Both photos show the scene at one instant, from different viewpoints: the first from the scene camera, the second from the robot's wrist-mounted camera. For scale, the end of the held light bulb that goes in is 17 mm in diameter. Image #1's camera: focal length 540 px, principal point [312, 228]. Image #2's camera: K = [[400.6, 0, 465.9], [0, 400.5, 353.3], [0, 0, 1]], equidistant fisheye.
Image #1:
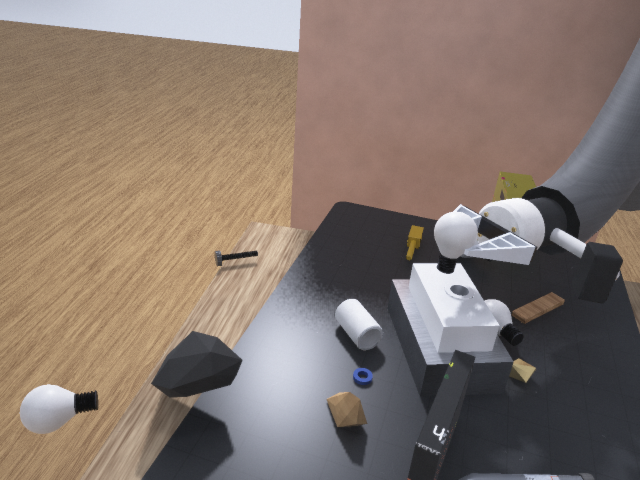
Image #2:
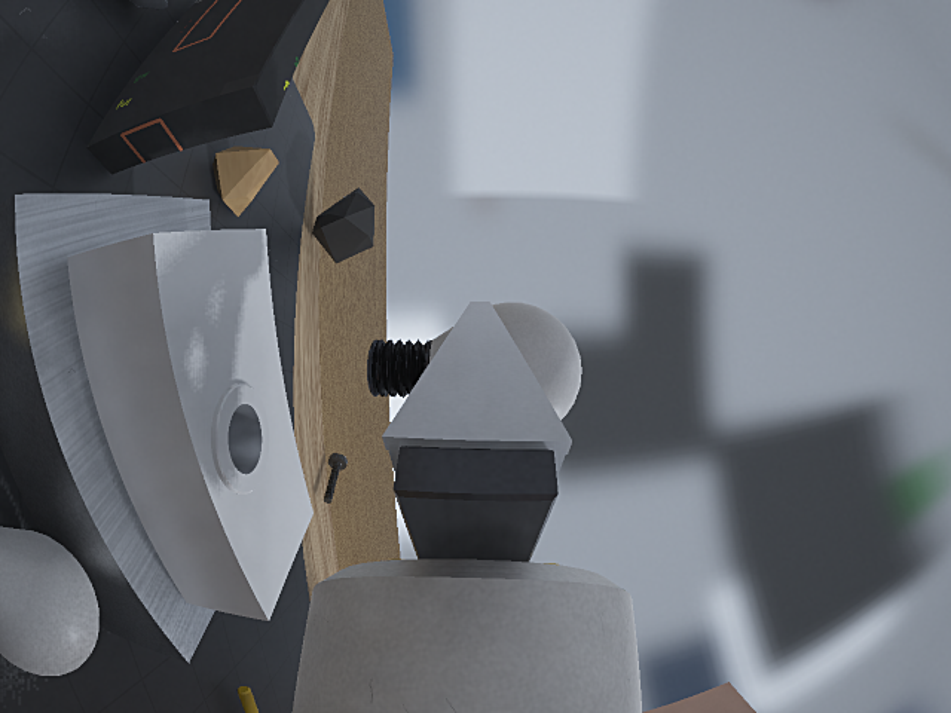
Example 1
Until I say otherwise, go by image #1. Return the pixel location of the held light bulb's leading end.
[445, 269]
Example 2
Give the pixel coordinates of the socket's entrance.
[459, 290]
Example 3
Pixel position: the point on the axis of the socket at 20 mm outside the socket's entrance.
[463, 273]
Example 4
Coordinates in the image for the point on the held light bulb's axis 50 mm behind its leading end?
[458, 222]
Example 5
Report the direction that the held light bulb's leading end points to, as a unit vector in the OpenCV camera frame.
[-0.13, 0.88, 0.45]
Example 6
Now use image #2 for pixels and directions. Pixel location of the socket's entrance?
[246, 439]
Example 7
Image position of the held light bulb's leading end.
[374, 367]
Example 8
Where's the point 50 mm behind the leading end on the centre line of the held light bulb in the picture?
[550, 371]
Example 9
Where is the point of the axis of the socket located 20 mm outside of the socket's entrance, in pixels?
[315, 440]
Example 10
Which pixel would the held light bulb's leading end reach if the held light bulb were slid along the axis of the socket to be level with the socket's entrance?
[274, 370]
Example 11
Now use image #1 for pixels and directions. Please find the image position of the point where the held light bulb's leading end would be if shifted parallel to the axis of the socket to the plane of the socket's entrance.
[439, 296]
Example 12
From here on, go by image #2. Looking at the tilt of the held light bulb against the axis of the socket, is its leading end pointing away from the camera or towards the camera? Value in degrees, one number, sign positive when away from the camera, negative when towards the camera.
3
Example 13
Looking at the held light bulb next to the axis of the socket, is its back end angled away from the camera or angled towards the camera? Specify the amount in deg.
Towards, 3°
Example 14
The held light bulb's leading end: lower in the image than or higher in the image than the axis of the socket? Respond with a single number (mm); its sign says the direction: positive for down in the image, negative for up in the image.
-19
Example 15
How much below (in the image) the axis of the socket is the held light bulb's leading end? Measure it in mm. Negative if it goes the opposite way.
-19
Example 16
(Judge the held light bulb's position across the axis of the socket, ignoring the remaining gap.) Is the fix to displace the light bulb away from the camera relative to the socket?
No
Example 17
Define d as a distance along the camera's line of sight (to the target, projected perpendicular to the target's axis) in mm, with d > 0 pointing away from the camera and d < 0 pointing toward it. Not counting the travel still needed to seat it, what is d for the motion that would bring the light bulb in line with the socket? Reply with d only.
-18
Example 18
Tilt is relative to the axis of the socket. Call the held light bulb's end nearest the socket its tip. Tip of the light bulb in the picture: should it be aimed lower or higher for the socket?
lower
